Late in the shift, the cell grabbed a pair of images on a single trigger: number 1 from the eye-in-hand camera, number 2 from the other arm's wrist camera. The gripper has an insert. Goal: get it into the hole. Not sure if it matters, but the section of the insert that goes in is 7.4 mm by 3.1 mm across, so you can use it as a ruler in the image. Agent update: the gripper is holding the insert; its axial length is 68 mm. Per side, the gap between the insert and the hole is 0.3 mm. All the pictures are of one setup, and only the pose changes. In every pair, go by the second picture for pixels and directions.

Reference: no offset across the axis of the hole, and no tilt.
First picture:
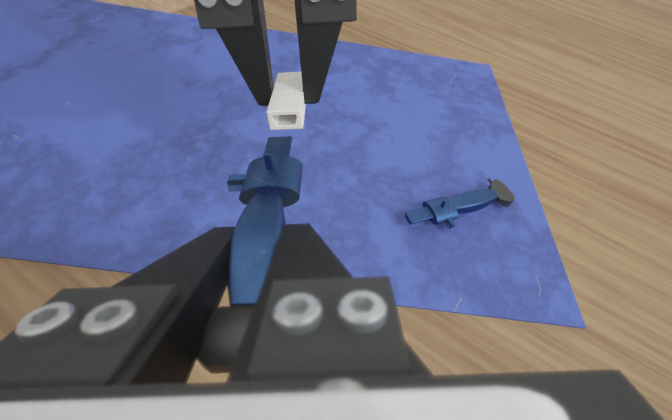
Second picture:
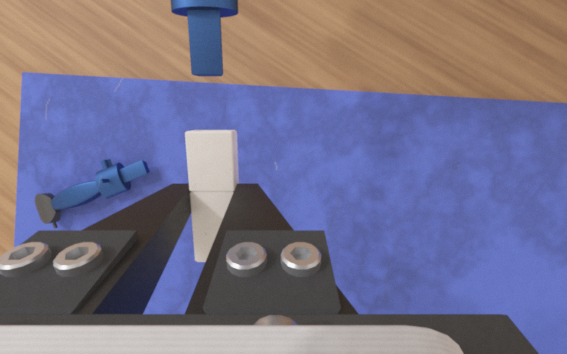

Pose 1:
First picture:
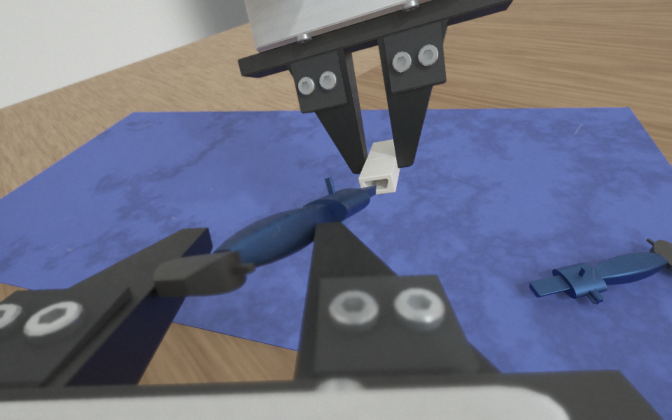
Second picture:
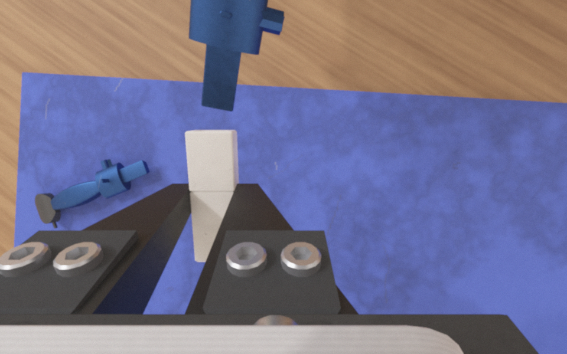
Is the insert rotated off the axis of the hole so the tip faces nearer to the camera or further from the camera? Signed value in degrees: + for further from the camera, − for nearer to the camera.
19.6
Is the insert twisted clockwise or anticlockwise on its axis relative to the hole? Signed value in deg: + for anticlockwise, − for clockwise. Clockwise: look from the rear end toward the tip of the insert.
8.0
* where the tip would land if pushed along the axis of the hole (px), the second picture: (219, 130)

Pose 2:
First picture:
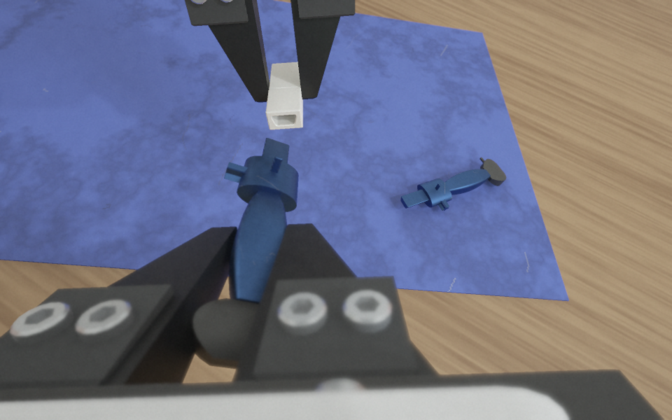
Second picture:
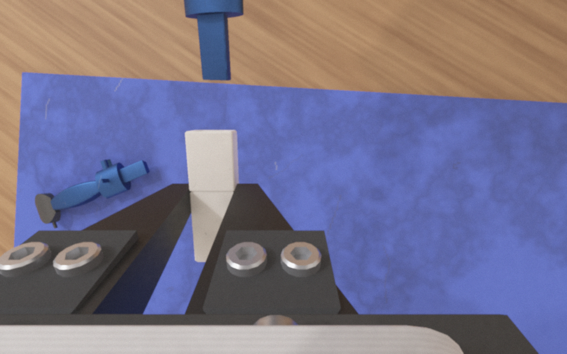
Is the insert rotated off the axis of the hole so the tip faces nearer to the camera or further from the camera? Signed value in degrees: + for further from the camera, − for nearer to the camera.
8.4
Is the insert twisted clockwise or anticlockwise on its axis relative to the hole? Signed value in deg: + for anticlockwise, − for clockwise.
-25.5
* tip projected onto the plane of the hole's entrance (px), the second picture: (220, 130)
